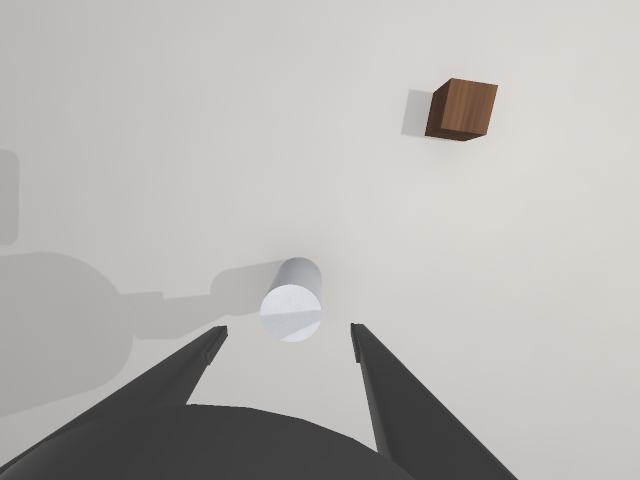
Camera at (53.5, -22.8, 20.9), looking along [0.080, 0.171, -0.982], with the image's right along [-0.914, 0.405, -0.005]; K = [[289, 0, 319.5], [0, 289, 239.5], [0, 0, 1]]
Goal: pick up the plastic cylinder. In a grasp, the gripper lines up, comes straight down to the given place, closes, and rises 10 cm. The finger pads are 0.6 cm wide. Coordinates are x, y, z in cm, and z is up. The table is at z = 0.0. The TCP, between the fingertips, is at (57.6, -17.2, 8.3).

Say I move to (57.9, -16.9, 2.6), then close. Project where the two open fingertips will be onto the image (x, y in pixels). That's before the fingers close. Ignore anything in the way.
(253, 293) and (339, 291)

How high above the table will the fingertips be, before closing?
2.6 cm

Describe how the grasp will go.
It's held firmly, and lifts cleanly.
